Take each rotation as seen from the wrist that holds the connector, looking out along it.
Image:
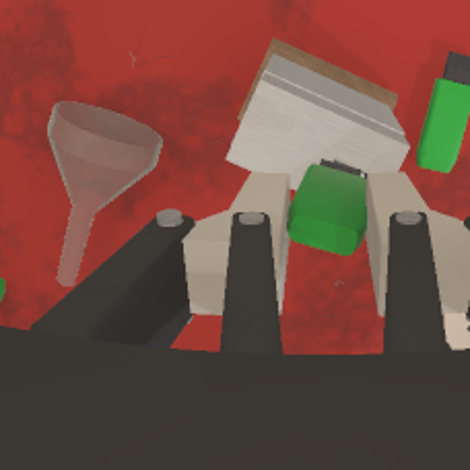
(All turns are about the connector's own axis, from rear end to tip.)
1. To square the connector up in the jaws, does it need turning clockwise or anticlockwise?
anticlockwise
